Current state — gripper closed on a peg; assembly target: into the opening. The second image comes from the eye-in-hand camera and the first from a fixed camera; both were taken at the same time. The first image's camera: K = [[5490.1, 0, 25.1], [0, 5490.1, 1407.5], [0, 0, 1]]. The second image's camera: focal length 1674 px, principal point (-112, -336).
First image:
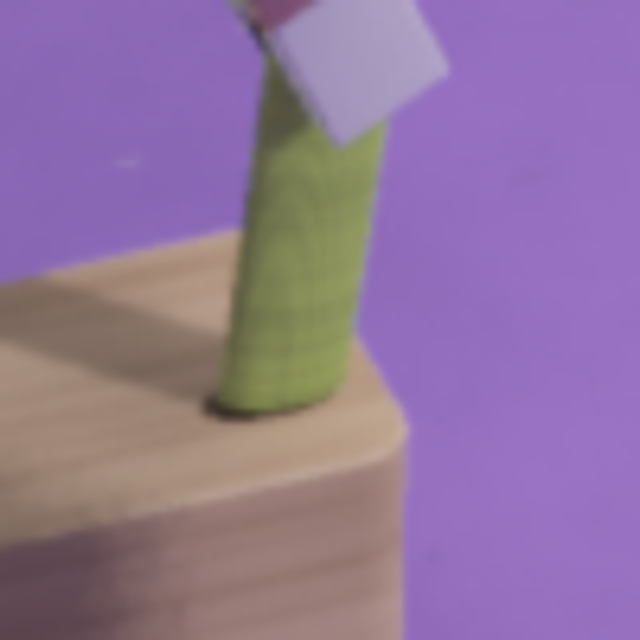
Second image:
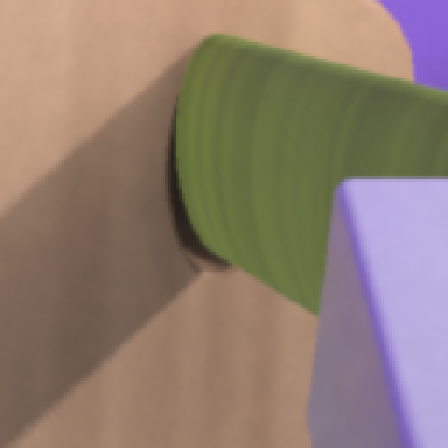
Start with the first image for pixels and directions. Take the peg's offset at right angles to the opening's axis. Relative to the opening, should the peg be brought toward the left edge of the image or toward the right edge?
It should be brought toward the left edge.

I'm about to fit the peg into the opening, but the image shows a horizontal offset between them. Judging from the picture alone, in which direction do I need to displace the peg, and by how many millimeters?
Left, 1.6 mm.

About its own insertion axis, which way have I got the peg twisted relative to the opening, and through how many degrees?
Counterclockwise, through 3 degrees.

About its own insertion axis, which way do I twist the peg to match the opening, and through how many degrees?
Clockwise, through 3 degrees.

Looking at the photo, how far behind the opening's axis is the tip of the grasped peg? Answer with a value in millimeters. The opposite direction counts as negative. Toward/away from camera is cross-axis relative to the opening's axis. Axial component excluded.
0.7

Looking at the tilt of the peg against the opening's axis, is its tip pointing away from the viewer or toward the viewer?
Away

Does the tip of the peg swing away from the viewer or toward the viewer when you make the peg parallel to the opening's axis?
Toward

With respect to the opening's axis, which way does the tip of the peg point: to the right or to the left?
Left

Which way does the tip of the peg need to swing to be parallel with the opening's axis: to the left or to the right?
Right
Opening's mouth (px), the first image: (268, 396)
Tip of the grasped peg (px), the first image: (282, 386)
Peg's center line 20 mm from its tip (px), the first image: (302, 252)
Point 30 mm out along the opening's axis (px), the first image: (268, 185)
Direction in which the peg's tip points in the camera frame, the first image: [-0.08, 0.63, 0.78]
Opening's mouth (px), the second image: (219, 163)
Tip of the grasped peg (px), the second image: (222, 143)
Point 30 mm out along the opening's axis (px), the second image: (361, 298)
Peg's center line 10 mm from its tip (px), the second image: (274, 166)
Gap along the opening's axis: 0.9 mm
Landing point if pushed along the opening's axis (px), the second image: (219, 140)
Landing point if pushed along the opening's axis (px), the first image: (282, 392)
